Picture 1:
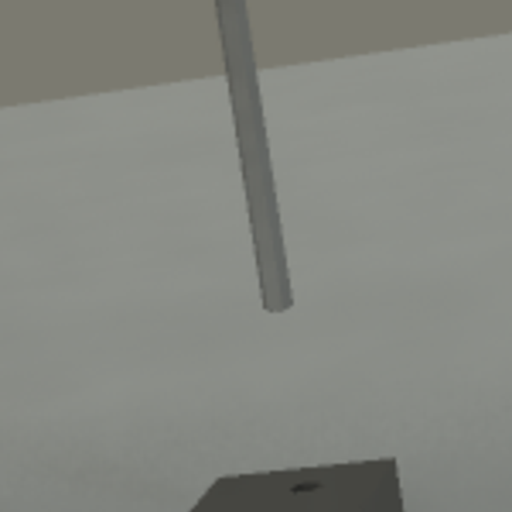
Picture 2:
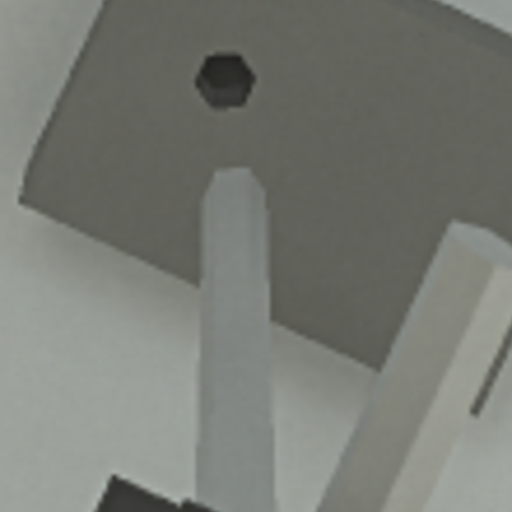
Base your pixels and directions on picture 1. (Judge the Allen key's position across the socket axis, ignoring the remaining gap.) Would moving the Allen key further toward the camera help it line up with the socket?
No
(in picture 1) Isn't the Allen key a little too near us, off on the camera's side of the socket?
Yes
